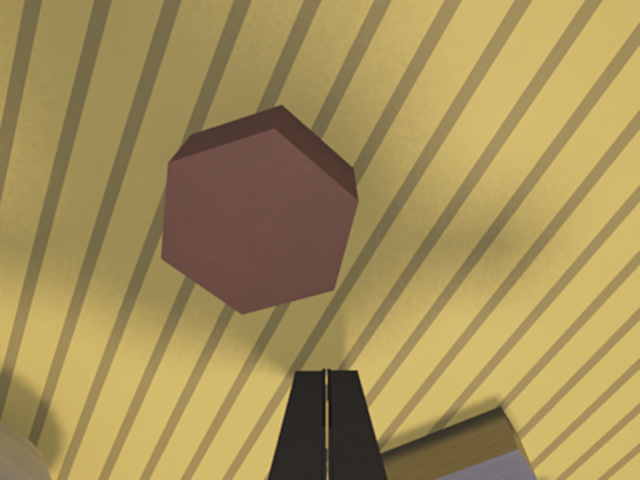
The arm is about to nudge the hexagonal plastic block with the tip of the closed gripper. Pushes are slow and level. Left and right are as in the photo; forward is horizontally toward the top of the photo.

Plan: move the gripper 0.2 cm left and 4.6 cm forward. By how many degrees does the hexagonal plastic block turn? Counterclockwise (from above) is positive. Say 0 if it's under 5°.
31

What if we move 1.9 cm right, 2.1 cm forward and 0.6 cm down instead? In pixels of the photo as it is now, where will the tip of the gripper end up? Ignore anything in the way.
(413, 304)
